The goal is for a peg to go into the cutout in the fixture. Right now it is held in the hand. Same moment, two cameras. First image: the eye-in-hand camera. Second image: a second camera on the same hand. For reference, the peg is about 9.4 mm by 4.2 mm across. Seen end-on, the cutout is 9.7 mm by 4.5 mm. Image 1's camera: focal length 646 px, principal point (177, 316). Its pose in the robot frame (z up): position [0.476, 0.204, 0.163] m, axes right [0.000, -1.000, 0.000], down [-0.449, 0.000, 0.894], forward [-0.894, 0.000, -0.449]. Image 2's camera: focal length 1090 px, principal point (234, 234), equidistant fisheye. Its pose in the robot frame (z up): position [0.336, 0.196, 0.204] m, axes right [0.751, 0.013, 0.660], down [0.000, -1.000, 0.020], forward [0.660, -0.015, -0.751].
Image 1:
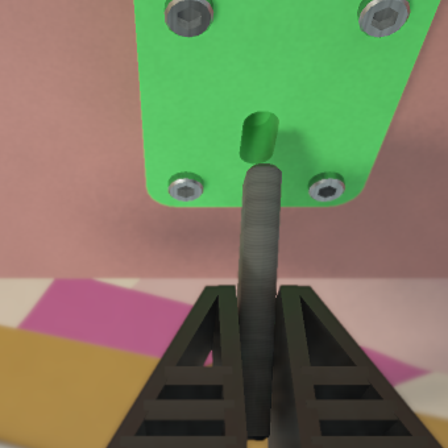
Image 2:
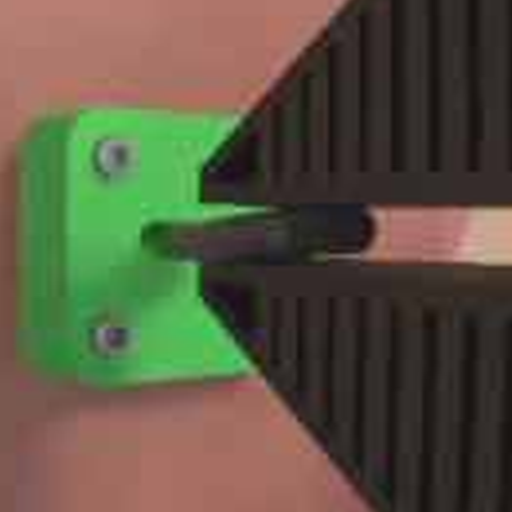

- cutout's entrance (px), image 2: (173, 241)
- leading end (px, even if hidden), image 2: (205, 243)
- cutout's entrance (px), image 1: (258, 138)
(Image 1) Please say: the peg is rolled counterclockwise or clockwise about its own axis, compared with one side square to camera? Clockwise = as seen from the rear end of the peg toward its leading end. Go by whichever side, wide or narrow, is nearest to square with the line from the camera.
clockwise
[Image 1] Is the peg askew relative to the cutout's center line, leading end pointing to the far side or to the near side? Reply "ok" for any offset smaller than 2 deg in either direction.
near side
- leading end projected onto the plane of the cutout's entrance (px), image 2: (173, 241)
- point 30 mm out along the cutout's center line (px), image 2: (370, 248)
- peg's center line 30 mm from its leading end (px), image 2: (319, 230)
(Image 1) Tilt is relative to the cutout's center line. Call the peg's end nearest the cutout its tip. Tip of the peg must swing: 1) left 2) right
1
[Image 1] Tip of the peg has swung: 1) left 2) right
2
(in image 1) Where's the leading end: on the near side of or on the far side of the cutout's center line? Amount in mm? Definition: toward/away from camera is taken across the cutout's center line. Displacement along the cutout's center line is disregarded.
near side, 0.1 mm
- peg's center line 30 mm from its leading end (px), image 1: (249, 420)
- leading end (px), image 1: (262, 174)
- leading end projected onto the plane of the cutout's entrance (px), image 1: (259, 138)
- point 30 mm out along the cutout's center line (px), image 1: (274, 356)
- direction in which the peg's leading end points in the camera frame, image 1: [0.06, -0.99, 0.10]
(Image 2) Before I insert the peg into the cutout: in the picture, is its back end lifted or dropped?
Lifted
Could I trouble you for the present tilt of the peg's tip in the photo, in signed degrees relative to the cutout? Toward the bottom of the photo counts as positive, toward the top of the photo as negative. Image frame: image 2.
+3°
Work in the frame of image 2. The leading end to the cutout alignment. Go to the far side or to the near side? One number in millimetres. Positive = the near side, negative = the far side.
0.1
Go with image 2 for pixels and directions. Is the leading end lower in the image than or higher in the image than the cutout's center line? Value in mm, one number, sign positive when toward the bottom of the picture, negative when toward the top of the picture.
0.1
